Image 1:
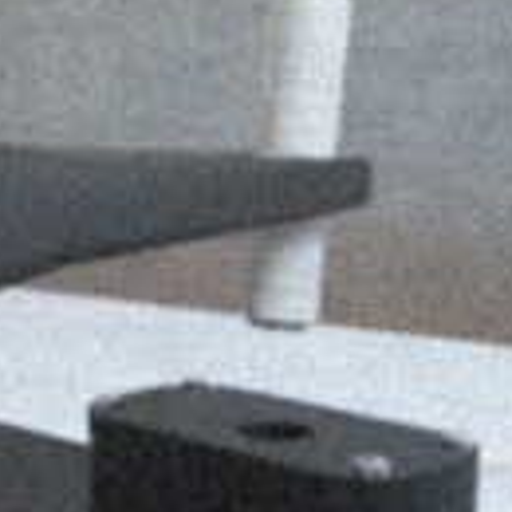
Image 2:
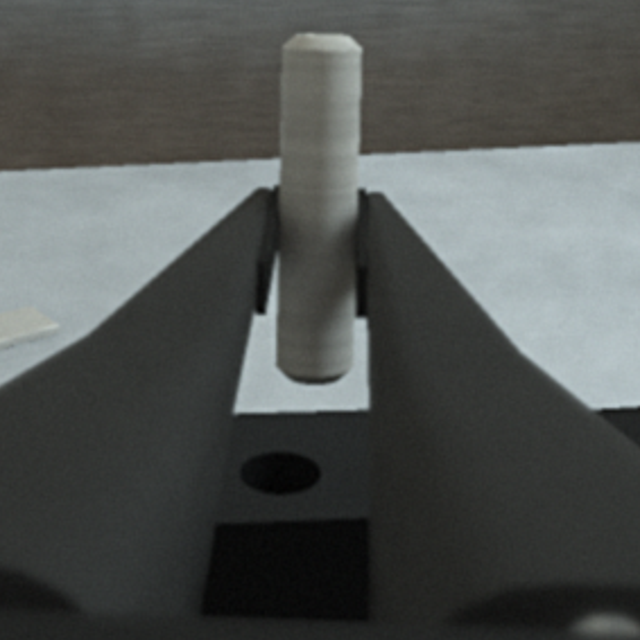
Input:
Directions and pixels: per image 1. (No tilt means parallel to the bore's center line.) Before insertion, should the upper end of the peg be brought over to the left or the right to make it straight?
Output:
left
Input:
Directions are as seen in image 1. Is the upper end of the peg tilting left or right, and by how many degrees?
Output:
Right, 5.3 degrees
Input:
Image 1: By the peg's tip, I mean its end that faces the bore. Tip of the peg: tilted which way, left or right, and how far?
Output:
5.3° to the left
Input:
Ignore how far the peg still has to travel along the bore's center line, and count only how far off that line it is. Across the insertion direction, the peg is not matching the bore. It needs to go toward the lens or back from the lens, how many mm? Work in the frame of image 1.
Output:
Back from the lens, 5.8 mm.
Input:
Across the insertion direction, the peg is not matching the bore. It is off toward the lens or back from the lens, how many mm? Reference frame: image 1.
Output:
Toward the lens, 5.8 mm.
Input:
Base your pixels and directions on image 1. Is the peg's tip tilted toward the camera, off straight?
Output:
Yes.
